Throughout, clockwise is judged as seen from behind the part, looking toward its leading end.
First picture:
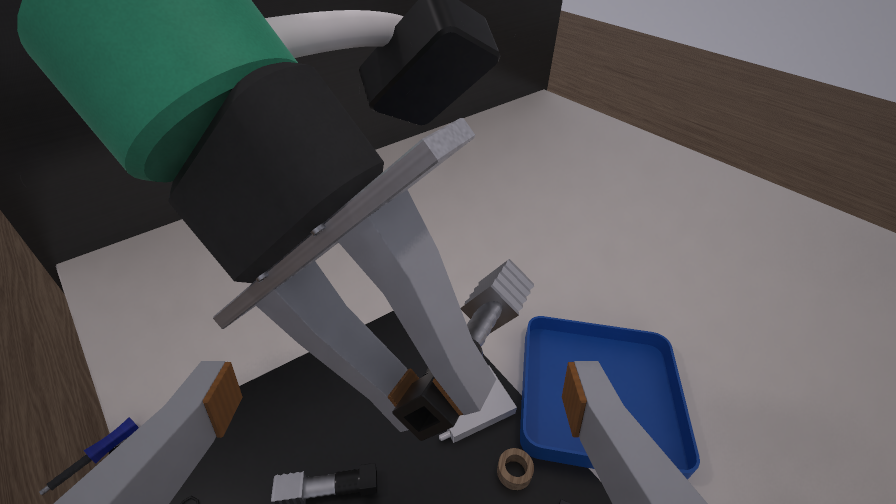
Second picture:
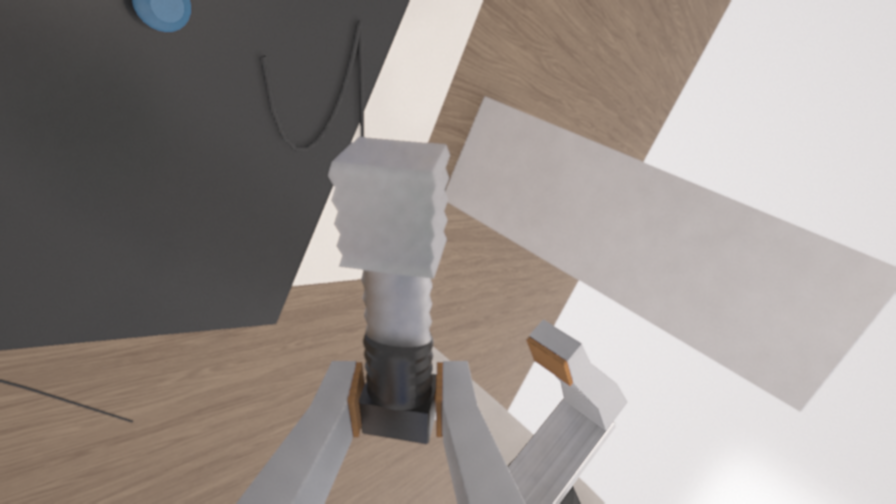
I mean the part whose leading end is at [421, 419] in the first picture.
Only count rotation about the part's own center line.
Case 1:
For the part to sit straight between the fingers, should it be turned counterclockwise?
yes

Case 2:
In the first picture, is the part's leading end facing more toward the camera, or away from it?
toward

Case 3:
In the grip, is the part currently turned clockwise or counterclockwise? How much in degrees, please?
clockwise, 9 deg
